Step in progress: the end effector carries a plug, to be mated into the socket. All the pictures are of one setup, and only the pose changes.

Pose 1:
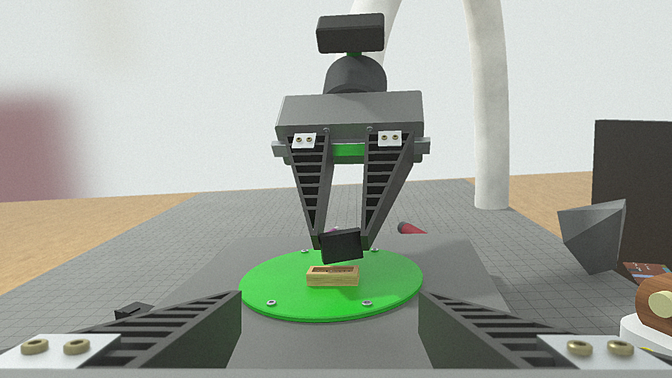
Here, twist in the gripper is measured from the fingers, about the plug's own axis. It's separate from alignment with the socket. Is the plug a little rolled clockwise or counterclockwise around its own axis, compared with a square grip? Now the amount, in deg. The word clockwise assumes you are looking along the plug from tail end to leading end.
20.2° counterclockwise

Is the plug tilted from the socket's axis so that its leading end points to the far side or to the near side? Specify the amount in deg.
0.7° to the far side

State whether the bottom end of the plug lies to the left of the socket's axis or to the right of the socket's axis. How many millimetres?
7.0 mm right

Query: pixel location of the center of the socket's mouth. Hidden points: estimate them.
(332, 269)

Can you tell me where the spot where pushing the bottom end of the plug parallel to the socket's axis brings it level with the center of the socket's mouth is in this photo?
(343, 269)

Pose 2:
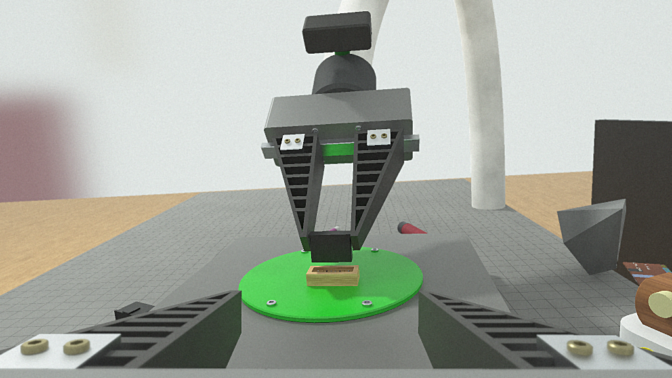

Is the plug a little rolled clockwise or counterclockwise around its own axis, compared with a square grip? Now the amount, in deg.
0.0°

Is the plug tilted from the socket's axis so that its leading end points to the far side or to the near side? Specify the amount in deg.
0.0°

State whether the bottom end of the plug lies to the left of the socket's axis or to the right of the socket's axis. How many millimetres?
0.0 mm

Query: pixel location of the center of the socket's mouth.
(332, 269)

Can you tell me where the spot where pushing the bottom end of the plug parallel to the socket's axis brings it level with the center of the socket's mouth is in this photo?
(332, 269)

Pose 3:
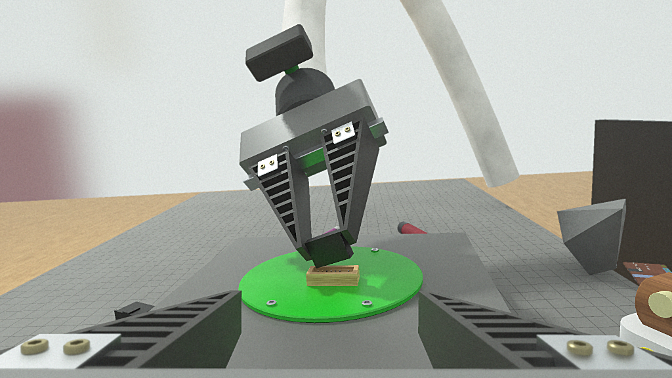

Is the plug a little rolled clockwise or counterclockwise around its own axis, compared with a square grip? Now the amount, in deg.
11.7° clockwise

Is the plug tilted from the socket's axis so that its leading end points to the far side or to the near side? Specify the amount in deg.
4.3° to the near side

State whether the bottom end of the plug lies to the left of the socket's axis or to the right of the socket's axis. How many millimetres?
1.7 mm right

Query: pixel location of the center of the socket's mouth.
(332, 269)

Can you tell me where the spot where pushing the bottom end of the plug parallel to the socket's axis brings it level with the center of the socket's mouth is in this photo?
(335, 268)

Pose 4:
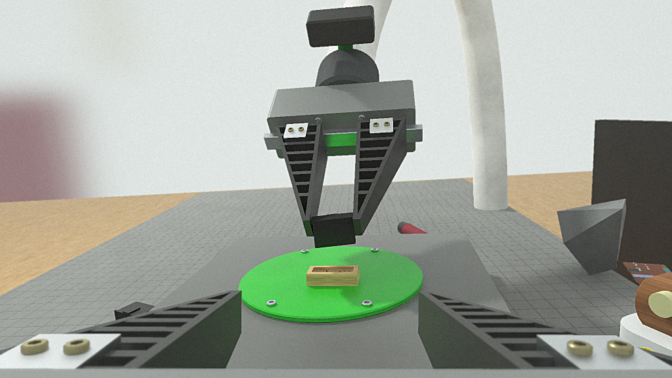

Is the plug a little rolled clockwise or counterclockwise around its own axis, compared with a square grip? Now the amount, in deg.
13.1° counterclockwise

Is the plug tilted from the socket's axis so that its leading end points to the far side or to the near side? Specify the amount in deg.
6.9° to the far side

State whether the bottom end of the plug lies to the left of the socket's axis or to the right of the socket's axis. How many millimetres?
2.6 mm right

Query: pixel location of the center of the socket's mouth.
(332, 269)

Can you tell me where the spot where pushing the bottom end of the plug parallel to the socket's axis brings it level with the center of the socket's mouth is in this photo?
(336, 269)

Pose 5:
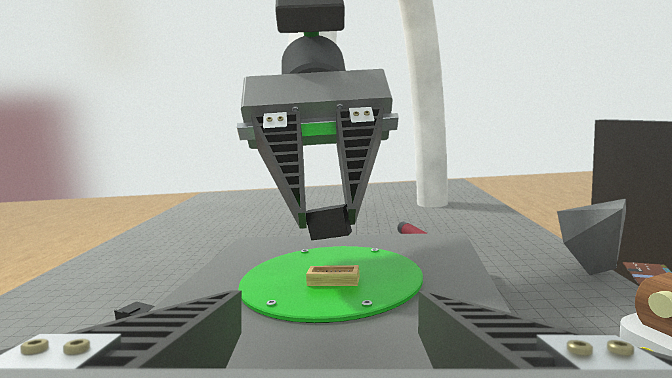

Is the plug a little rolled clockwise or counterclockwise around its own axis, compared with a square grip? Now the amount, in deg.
23.2° clockwise

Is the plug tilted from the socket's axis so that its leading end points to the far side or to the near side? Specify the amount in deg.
2.0° to the near side

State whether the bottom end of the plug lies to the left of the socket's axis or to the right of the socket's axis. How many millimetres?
0.7 mm right

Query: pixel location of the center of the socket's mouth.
(332, 269)

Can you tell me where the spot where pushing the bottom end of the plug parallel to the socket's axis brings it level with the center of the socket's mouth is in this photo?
(333, 270)

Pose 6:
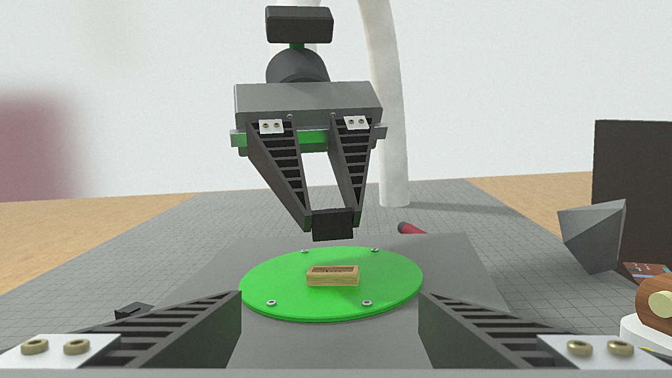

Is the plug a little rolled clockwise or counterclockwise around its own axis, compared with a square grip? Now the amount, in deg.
11.9° clockwise

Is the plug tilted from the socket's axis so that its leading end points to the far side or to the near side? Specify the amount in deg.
4.4° to the far side

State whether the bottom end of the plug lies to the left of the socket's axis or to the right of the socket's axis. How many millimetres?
1.6 mm right

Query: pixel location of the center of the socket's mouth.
(332, 269)

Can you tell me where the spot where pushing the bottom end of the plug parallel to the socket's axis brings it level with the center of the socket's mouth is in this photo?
(335, 268)

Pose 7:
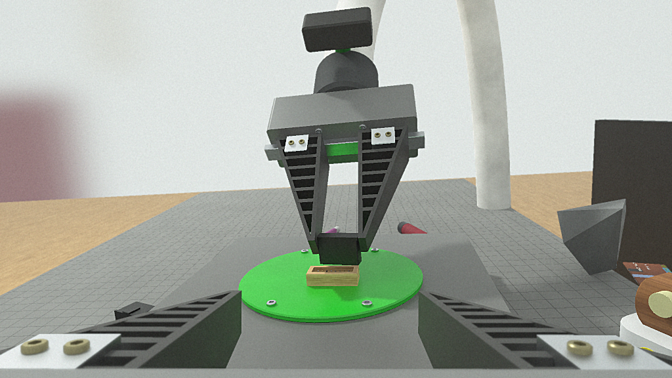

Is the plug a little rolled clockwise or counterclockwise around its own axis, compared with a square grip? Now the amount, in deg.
11.0° clockwise

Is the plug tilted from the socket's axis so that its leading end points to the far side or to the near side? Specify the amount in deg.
1.0° to the far side

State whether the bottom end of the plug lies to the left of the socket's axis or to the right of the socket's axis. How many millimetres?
5.6 mm right

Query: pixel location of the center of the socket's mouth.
(332, 269)

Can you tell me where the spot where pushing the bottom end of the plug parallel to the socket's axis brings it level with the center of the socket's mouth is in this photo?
(341, 270)

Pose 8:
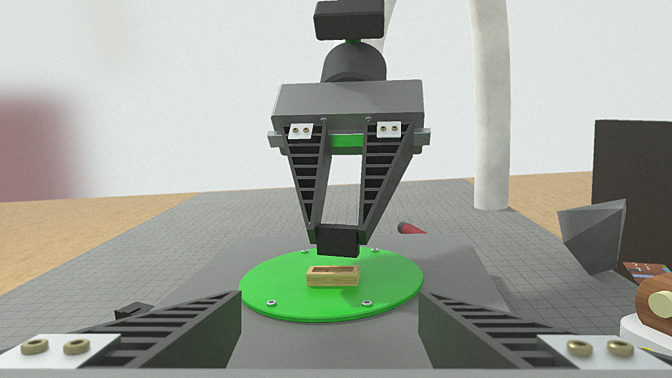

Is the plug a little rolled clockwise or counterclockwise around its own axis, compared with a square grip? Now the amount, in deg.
8.6° clockwise

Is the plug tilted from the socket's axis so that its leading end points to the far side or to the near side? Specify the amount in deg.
1.5° to the far side

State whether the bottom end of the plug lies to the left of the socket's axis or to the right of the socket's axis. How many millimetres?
4.2 mm right

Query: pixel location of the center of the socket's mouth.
(332, 269)

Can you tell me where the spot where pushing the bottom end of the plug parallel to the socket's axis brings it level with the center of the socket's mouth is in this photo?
(339, 272)
